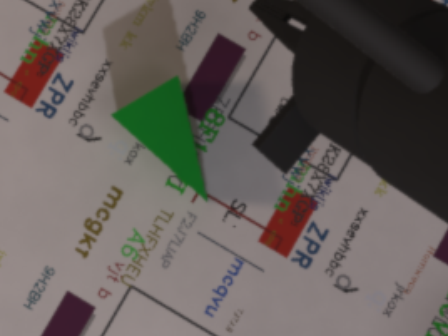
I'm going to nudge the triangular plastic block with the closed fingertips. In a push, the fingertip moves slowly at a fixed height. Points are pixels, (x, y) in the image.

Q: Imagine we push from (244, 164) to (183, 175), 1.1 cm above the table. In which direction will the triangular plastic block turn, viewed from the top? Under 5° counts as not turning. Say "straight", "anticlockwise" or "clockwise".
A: clockwise
